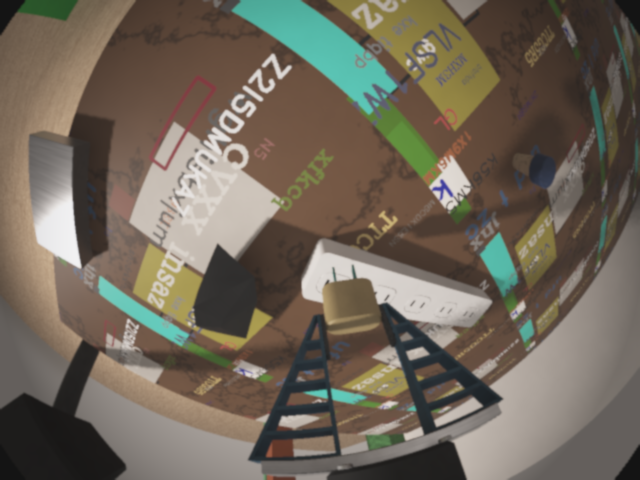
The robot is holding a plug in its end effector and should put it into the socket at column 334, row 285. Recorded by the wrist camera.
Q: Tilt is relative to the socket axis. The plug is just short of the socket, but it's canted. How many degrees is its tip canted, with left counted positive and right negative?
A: -4.2°
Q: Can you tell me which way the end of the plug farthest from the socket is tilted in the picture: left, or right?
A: Left
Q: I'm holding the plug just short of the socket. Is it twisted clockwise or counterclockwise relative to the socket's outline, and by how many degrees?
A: Counterclockwise, 29.2 degrees.
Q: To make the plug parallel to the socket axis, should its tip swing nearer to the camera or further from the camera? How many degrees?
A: further, 12.6 deg
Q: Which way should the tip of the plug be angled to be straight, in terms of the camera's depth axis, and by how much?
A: Away from the camera, 12.6°
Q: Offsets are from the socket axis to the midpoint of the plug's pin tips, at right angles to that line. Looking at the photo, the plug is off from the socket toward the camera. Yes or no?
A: Yes
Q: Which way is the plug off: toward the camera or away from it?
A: Toward the camera, 20.1 mm.
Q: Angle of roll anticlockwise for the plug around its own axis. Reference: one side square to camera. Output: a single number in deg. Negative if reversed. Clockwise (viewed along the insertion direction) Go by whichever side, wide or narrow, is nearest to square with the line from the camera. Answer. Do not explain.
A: -6.4
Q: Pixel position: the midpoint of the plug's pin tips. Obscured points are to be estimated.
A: (342, 268)
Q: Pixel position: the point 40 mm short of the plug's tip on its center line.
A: (353, 321)
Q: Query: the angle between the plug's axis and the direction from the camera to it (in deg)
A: 49.9 deg
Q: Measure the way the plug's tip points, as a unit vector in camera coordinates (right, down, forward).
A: [-0.09, -0.67, 0.74]
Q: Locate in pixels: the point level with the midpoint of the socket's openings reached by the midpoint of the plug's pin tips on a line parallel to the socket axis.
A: (340, 260)
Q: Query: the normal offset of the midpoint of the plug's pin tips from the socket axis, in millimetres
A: 21.9 mm
